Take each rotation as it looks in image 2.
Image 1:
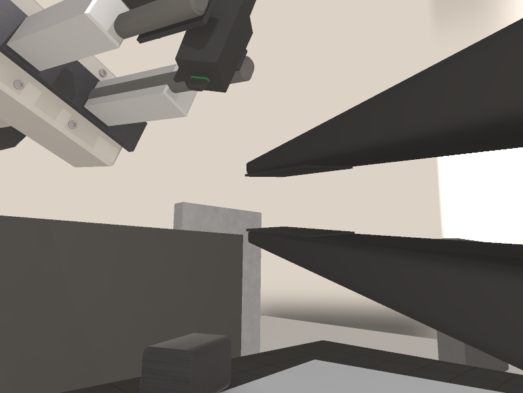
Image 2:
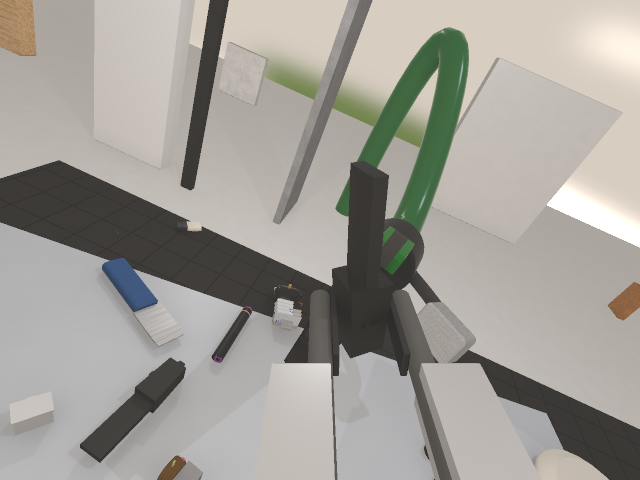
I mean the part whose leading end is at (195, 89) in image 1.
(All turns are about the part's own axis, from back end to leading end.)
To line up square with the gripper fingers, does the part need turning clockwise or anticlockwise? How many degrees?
22° clockwise
